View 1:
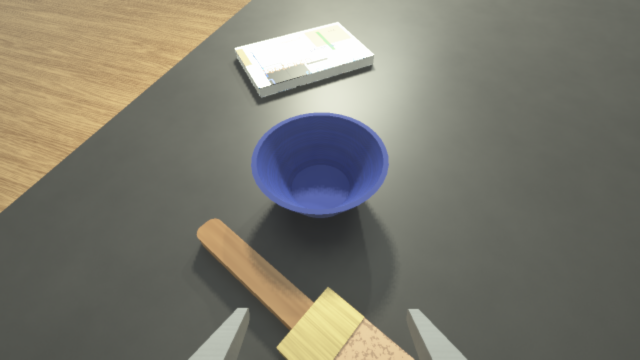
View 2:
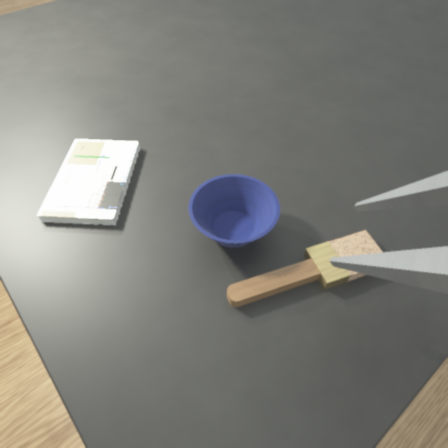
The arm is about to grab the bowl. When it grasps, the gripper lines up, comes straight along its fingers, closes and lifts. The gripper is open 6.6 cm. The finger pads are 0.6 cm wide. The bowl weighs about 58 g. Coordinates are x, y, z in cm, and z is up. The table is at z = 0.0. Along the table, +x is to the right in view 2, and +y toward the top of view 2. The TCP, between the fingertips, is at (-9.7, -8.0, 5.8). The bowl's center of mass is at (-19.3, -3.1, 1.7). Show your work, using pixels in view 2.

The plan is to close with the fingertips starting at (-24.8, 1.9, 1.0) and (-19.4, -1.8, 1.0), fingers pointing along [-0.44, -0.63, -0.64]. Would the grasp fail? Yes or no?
Open fingertips: (185, 189) and (232, 214)
Their height above the table: 1.0 cm
Way in: a finger hits the bowl at (254, 178).
Answer: Yes
